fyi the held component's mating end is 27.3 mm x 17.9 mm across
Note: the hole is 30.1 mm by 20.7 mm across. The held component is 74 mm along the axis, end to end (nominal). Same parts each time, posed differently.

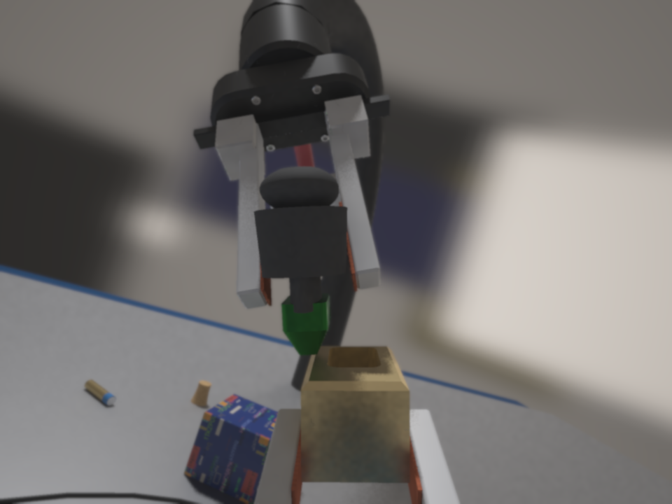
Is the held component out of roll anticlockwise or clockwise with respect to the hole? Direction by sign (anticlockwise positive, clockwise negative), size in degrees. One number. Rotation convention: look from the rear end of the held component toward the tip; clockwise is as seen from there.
0

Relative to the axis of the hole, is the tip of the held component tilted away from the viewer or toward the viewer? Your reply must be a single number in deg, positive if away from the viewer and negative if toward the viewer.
1

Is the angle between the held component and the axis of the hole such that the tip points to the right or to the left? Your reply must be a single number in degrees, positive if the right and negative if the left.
3

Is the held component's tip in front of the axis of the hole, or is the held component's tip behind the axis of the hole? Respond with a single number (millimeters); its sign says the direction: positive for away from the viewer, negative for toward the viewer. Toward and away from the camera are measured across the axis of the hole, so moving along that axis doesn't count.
2.4

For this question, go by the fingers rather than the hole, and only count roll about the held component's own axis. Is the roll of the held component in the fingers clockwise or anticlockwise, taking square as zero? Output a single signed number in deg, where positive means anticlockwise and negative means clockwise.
-1
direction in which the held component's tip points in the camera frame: [0.05, 1.00, 0.04]

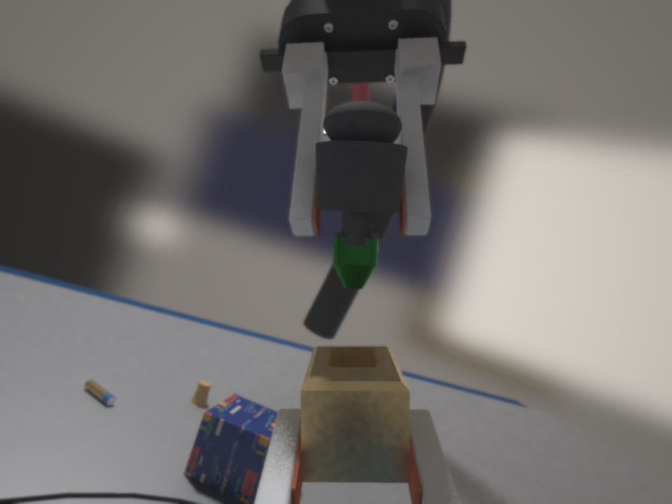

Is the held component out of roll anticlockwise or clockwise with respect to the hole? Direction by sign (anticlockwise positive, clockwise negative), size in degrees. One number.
-3

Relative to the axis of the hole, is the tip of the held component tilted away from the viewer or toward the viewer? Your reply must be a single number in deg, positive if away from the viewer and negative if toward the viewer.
6

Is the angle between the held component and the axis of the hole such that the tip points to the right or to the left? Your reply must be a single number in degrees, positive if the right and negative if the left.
-3

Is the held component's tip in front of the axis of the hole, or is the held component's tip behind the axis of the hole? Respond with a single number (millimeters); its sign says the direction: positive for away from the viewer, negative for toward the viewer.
9.5

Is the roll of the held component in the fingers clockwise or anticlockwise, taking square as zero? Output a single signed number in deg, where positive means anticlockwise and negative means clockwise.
0
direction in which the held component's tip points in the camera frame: [-0.05, 0.99, 0.13]

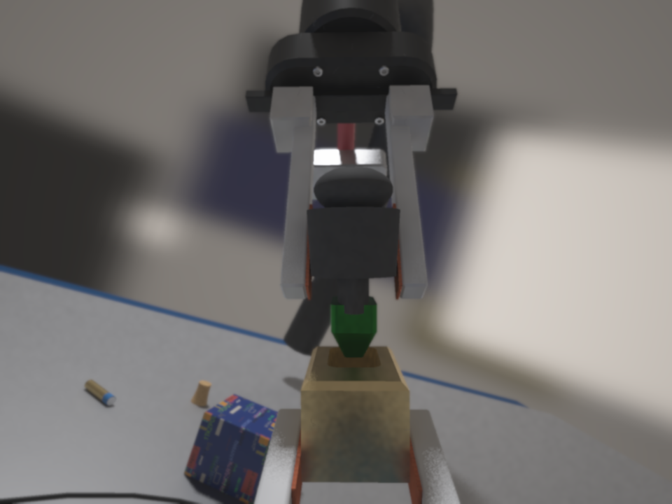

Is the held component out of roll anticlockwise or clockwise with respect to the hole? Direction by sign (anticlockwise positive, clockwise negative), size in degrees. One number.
0

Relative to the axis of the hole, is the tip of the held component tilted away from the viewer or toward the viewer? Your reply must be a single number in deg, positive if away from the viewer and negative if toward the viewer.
0

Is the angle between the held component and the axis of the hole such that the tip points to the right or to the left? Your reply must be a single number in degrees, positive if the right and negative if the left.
0

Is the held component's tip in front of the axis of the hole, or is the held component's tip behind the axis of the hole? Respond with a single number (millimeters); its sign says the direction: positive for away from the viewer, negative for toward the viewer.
0.0

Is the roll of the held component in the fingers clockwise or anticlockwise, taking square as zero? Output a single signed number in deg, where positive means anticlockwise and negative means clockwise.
0
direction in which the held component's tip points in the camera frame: [0.00, 1.00, 0.02]

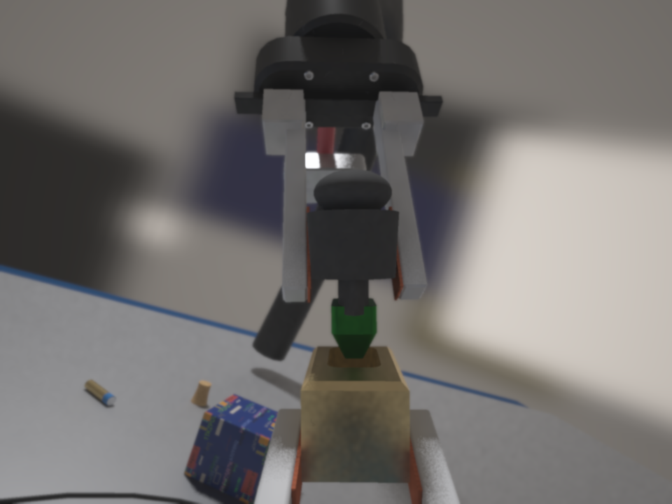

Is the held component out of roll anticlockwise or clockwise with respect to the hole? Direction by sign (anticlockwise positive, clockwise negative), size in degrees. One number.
0

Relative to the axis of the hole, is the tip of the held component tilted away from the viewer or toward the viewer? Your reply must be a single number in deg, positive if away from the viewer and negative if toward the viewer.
-1

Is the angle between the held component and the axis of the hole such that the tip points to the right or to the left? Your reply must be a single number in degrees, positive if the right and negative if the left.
0

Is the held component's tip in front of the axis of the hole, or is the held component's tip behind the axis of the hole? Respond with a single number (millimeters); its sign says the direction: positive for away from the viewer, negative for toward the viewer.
1.4

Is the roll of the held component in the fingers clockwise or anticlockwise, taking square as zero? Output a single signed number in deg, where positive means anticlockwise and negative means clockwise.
-6
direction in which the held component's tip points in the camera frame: [0.01, 1.00, 0.01]
